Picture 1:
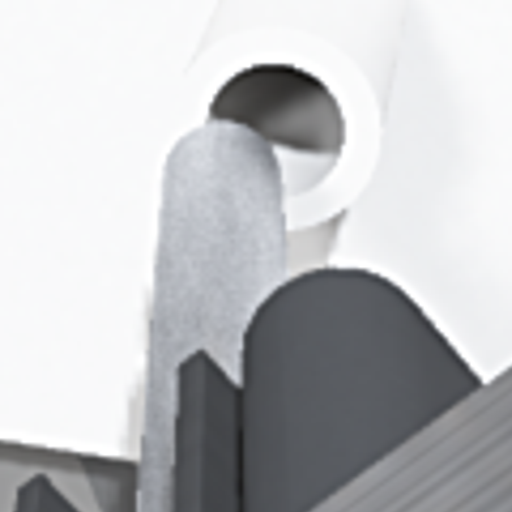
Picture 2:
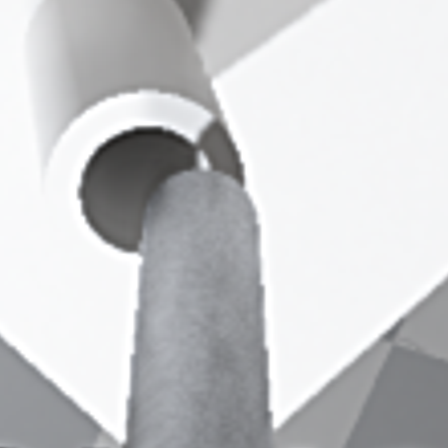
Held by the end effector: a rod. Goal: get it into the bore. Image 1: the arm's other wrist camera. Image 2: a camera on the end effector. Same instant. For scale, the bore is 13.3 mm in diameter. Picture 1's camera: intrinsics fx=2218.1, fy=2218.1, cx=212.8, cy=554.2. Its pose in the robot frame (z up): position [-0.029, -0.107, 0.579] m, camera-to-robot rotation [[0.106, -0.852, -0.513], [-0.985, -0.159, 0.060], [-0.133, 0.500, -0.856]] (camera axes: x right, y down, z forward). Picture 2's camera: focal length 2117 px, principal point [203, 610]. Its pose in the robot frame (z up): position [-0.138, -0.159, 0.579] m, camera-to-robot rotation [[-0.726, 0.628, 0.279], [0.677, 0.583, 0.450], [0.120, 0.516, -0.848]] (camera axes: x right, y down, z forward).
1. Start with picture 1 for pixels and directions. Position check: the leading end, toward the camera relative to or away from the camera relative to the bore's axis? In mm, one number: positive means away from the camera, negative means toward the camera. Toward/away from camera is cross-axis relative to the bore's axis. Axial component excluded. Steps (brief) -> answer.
Picture 1: leading end at [221, 180], bore at [275, 131]
Picture 2: leading end at [201, 226], bore at [145, 191]
Let g be the gap along the axis, d the offset away from picture 1's camera, and s the offset to the right in picture 1
s ≈ -3.2 mm
In picture 1 it looks 5.7 mm out along the axis: 0.35 g + 0.94 d + 0.02 s = 5.7
In picture 2 it looks 4.5 mm out along the axis: 0.35 g - 0.28 d - 0.89 s = 4.5
Solving: g = 7.4 mm, d = 3.4 mm
So: 3.4
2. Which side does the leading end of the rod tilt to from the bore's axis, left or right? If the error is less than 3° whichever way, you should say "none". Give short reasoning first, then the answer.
Leading end at [221, 180]
30 mm back along its center line: [221, 301]
If it were straight, that would be at [173, 313]
The difference has a component of 42.1 px right
At about 12.55 px/mm, that's 42.1 / 12.55 = 3.4 mm
Its rear end leans asin(3.4 / 30) = 7° that way, so its leading end points left
So: left
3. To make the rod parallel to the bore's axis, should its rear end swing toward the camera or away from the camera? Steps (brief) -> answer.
Leading end at [221, 180]
30 mm back along its center line: [221, 301]
If it were straight, that would be at [173, 313]
The difference has a component of 25.8 px toward the camera
At about 11.41 px/mm, that's 25.8 / 11.41 = 2.3 mm
Its rear end leans asin(2.3 / 30) = 4° that way, so its leading end points away from the camera
So: away
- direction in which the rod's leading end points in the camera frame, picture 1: [0.00, -0.47, 0.88]
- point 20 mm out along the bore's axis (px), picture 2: [167, 269]
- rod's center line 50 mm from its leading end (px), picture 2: [198, 434]
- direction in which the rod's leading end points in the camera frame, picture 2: [0.00, -0.47, 0.88]
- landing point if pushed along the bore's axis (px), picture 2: [192, 198]
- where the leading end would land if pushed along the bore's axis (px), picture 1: [231, 152]
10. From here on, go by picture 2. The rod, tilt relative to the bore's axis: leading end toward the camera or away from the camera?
away
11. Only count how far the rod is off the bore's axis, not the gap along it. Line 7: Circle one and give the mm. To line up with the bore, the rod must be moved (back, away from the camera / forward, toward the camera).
Forward, toward the camera, 2.1 mm
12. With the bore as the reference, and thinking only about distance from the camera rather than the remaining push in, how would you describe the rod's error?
Further from the camera than the target
